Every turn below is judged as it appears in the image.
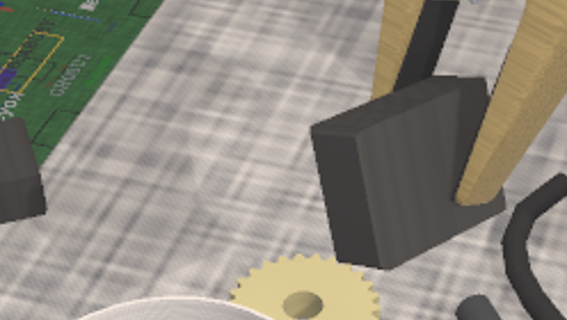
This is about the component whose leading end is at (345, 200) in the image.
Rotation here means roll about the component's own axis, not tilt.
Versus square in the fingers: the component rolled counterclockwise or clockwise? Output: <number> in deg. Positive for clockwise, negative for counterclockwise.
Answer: -24

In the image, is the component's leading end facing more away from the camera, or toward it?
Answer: Toward
